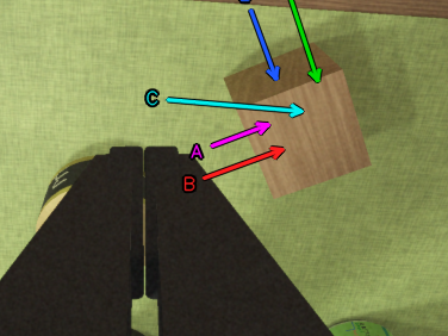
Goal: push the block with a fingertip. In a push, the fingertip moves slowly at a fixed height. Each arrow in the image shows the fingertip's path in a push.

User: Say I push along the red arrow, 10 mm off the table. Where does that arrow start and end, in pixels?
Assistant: From [204, 178] to [282, 149]

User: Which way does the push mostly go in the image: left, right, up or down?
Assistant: right

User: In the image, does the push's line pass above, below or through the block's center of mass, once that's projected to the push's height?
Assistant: Below it

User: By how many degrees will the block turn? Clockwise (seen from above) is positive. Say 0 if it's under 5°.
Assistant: -35
